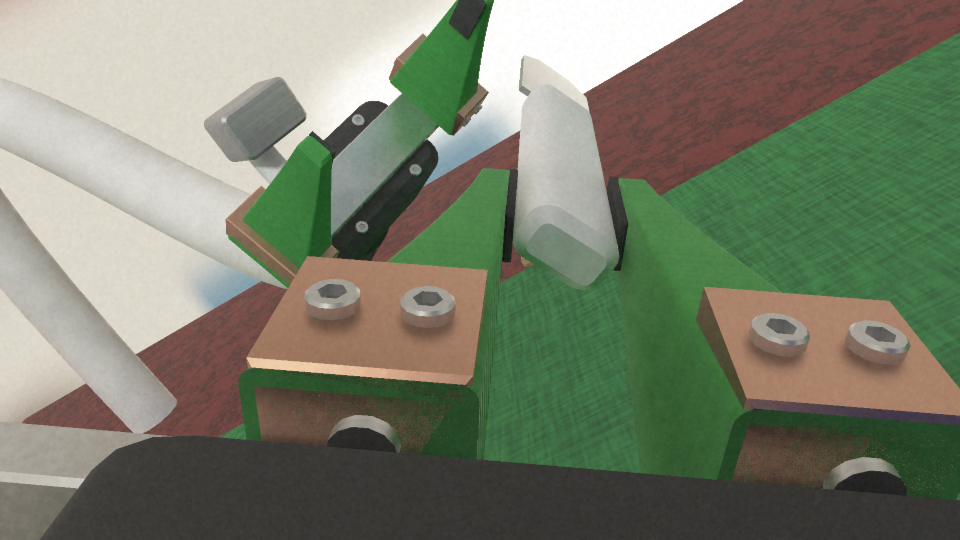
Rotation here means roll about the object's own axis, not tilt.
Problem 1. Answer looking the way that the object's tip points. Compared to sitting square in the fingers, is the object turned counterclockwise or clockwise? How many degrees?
clockwise, 30°
